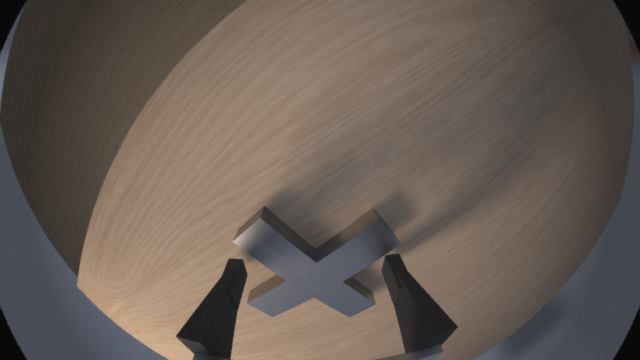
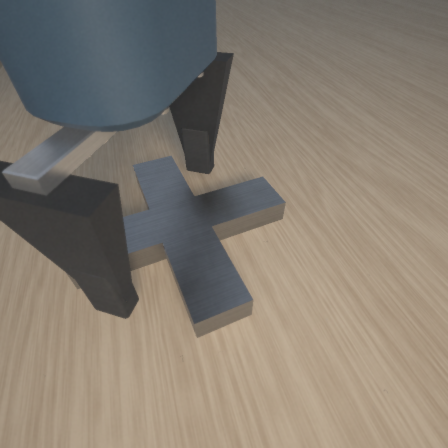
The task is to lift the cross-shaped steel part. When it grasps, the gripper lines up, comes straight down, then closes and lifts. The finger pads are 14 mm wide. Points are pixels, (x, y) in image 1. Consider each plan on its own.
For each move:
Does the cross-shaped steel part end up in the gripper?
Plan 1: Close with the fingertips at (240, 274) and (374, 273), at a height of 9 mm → Yes.
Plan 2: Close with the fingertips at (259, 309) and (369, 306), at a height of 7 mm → No.
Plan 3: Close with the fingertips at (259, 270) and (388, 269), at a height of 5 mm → Yes.
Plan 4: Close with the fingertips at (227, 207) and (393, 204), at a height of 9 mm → No.
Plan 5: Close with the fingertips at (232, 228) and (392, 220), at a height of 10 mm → No.
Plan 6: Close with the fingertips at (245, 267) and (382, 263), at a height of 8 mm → Yes.
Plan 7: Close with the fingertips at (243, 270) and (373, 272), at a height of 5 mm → Yes.
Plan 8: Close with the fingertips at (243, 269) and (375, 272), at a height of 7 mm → Yes.
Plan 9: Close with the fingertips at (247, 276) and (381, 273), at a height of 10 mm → Yes.
